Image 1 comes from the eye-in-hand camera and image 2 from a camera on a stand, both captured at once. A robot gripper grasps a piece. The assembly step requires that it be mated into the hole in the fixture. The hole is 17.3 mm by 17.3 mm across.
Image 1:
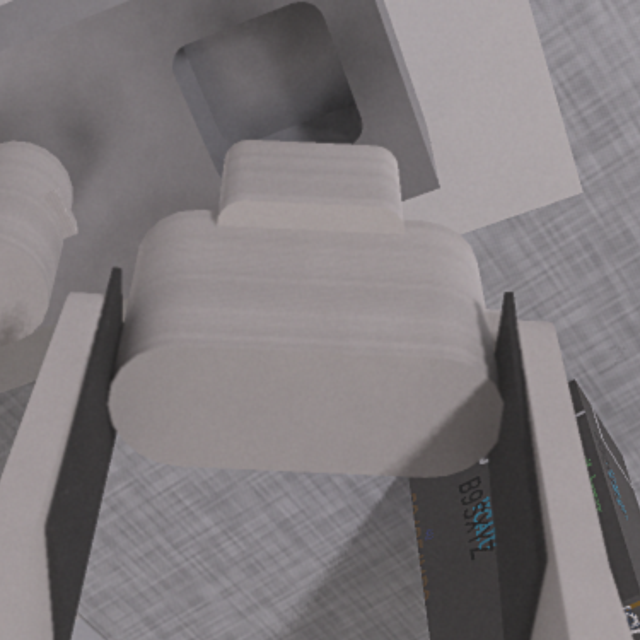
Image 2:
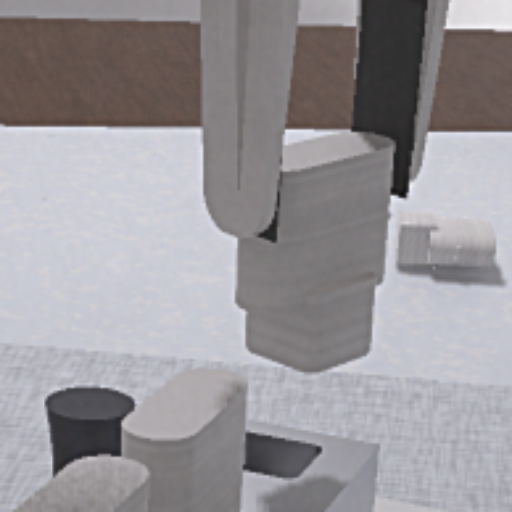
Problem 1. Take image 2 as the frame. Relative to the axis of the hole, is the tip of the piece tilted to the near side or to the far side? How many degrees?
Far side, 1 deg
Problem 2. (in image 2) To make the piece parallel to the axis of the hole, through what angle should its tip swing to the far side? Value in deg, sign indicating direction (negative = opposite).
-1
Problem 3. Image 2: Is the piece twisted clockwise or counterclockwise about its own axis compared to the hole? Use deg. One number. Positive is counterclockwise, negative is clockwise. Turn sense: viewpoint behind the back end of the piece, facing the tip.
-24
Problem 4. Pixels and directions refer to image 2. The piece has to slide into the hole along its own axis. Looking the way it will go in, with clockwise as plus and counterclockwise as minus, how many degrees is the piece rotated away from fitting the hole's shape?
+24°
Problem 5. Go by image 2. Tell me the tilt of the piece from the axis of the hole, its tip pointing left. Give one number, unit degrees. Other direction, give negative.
-1
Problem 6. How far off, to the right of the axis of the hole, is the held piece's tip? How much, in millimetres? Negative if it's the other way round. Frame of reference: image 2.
6.2
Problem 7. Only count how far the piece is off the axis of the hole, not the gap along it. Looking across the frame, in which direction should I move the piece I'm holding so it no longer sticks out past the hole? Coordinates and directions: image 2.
To the left.
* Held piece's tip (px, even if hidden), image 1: (307, 218)
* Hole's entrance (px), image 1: (268, 96)
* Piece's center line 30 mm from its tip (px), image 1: (306, 378)
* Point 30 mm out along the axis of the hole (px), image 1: (269, 220)
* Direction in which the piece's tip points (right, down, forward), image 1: [0.02, -0.61, 0.80]
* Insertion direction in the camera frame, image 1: [-0.01, -0.61, 0.80]
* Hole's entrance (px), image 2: (265, 454)
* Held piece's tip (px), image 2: (307, 351)
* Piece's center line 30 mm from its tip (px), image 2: (317, 182)
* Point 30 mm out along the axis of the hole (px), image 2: (276, 293)
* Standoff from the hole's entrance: 20.0 mm
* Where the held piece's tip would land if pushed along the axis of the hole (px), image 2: (299, 456)
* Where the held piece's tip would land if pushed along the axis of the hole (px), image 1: (303, 138)
